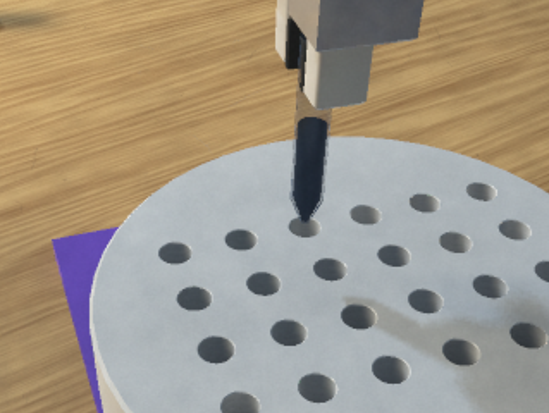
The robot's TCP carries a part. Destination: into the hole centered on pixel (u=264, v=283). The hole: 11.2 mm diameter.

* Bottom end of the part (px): [304, 221]
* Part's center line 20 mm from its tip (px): [309, 169]
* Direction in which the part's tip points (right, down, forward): [-0.02, 0.72, 0.69]
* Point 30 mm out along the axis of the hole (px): [267, 211]
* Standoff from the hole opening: 22.9 mm
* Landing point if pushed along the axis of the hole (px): [300, 275]
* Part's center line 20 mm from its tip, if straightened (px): [309, 169]
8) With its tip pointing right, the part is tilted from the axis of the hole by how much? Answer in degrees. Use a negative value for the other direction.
0.0
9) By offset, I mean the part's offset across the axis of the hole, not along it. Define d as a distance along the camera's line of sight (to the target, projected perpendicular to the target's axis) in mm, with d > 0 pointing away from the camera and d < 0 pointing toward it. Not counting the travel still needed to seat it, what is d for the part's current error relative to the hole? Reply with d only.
5.2
